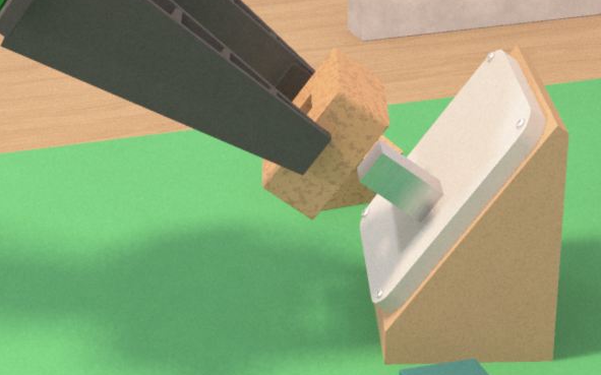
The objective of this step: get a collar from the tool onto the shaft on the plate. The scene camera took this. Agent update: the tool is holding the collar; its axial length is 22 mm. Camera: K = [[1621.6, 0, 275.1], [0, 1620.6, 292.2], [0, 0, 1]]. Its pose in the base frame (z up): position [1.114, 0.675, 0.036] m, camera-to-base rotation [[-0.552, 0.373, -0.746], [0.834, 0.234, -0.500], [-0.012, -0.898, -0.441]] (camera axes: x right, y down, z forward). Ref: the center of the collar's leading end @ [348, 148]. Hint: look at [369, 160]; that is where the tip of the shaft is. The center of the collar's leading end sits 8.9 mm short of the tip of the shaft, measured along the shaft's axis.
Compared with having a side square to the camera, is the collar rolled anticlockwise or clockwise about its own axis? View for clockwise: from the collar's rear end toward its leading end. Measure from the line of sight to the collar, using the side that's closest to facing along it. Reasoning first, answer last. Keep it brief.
Across its leading end, its midline runs from [310, 195] to [386, 100]
Square to the camera, that would run from [312, 201] to [383, 96]
So it's rolled about 17° clockwise
Final answer: Clockwise
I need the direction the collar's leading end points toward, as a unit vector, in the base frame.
[-0.46, 0.66, -0.59]
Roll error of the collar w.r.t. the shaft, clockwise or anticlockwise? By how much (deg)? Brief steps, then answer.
Across its leading end, its midline runs from [310, 195] to [386, 100]
Matched to the shaft, that would run from [310, 196] to [386, 99]
So it's rolled about 2° clockwise
Final answer: 2 degrees clockwise
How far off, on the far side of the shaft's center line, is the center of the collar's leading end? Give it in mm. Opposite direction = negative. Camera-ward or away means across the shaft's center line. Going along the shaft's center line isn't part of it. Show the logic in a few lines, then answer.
Leading end at [348, 148], shaft at [369, 160]
Gap along the axis ≈ 8.9 mm
Pushed straight on, it lands at [368, 162]
Its miss has a component of 0.2 px further from the camera
Scale that way ≈ 0.76 px/mm
Offset = 0.2 / 0.76 = 0.3 mm
Final answer: 0.3
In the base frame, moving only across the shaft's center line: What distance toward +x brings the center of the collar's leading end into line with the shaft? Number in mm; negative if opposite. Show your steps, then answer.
Move toward the bottom of the picture ≈ -0.9 mm, along [0.54, -0.32, -0.78]
Move further from the camera ≈ -0.2 mm, along [-0.70, -0.68, -0.21]
x: -0.9 × 0.54 + -0.2 × -0.7 = -0.3 mm
Final answer: -0.3
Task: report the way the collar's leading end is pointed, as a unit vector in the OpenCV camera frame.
[0.81, 0.52, 0.27]
